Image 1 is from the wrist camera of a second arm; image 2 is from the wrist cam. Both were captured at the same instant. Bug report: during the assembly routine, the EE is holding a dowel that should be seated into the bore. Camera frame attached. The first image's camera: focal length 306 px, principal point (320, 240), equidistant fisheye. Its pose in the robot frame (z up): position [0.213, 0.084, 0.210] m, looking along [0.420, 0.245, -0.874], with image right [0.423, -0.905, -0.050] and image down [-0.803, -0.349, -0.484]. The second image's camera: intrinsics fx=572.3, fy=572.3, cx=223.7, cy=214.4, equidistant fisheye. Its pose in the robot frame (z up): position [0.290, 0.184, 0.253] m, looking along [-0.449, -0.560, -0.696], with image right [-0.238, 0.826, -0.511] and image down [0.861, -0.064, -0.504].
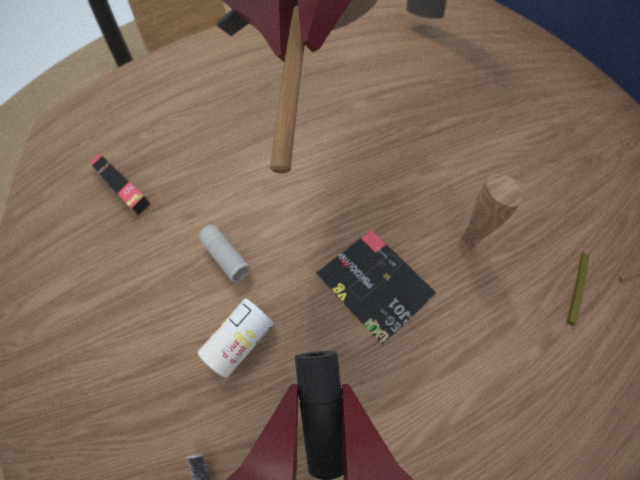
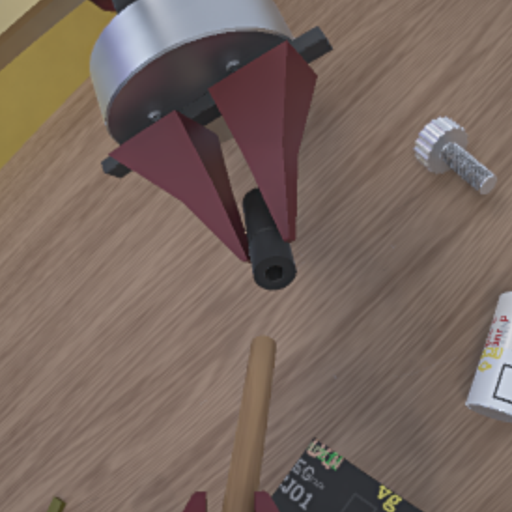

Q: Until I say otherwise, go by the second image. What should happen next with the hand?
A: Tilt the dowel's tail end 12° to the right and 3° away from the viewer, pivoting on its tip. Move the dowel 5.8 mm to the right and 23.8 mm away from the viewer. Then guide it straight in.
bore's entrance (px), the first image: (316, 354)
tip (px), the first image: (280, 171)
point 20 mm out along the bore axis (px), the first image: (310, 292)
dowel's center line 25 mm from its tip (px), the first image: (289, 93)
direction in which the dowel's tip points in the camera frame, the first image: [-0.07, 0.99, -0.10]
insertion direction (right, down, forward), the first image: [0.10, 0.97, -0.22]
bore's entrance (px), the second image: (274, 273)
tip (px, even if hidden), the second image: (264, 342)
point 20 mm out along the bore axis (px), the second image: (283, 317)
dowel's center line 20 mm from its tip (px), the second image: (253, 414)
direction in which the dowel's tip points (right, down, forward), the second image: [0.15, -0.53, 0.84]
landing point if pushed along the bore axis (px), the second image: (244, 214)
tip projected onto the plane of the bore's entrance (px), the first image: (296, 370)
